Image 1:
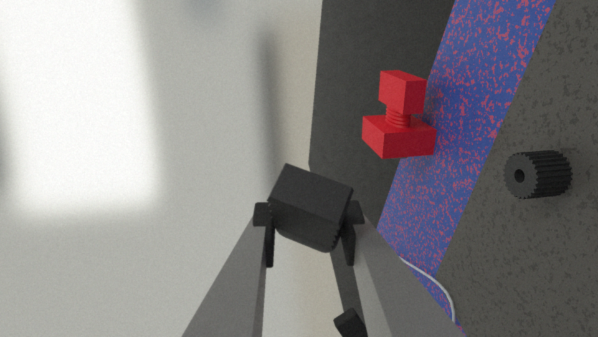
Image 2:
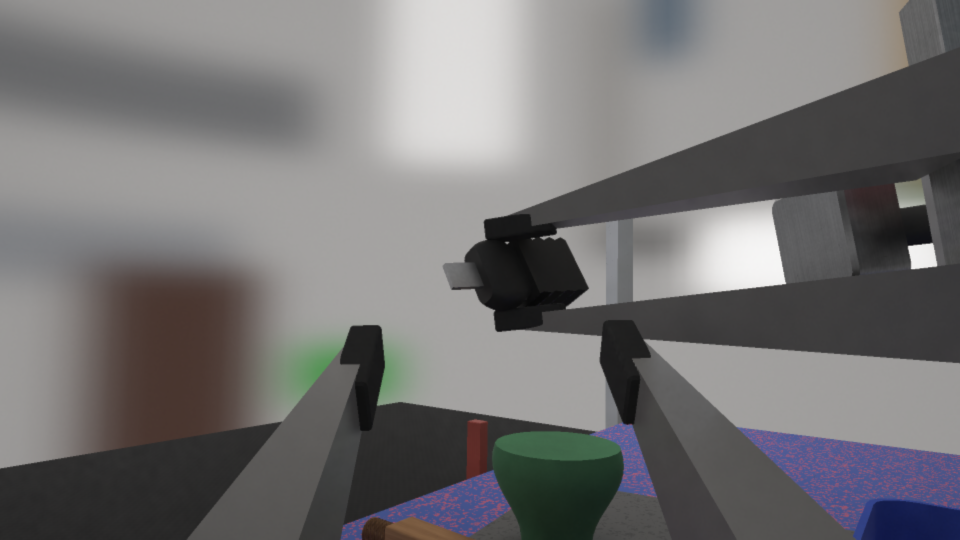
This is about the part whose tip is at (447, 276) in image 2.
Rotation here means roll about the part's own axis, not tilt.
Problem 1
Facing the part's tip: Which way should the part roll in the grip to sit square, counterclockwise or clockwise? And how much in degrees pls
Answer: 24° clockwise

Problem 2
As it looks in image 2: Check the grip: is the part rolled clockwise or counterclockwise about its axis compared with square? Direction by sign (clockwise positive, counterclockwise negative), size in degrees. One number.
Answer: -24
